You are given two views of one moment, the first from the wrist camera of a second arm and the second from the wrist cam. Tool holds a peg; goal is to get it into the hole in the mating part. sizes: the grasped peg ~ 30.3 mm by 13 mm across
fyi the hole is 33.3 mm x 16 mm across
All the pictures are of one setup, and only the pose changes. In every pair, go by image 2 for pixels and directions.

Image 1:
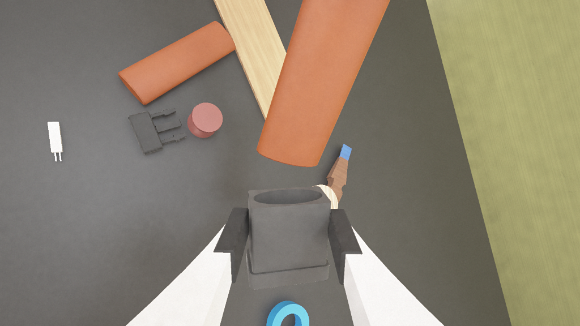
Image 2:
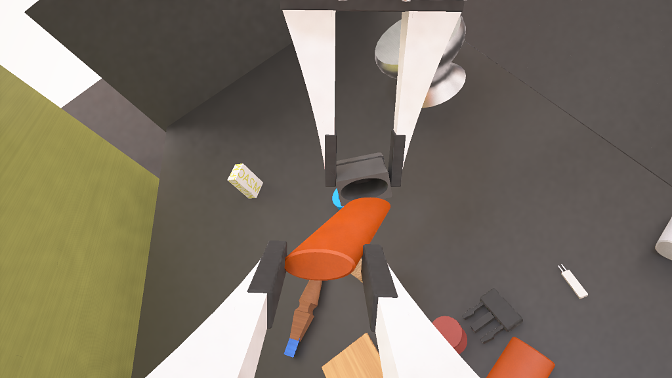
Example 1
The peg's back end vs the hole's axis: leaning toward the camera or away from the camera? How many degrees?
toward, 15°
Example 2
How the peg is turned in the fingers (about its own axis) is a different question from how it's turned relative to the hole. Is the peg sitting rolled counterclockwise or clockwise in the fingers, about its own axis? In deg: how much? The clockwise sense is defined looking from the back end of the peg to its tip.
counterclockwise, 10°
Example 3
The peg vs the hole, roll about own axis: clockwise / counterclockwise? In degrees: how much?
clockwise, 3°
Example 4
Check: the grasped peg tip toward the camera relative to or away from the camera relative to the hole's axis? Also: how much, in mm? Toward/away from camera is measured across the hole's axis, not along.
away, 5 mm
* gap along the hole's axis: 17 mm

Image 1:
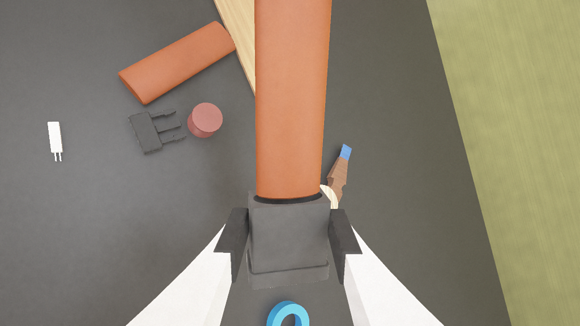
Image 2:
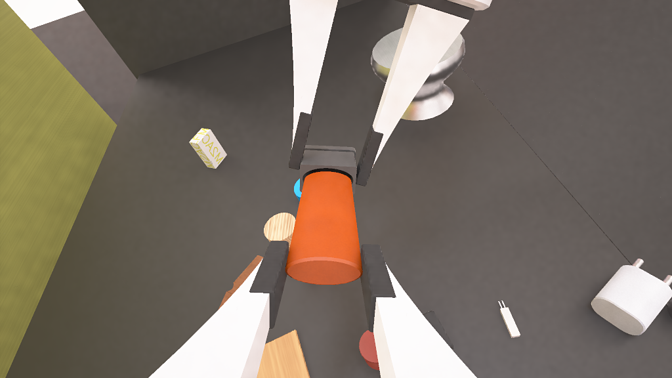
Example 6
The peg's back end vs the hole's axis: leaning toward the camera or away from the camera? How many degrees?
0°
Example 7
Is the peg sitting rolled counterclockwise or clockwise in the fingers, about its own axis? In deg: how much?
0°
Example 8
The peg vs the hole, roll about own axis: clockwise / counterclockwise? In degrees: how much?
0°
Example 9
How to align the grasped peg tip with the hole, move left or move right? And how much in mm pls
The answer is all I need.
0 mm
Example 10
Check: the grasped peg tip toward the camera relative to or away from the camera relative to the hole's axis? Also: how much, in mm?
0 mm
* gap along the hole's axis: 1 mm
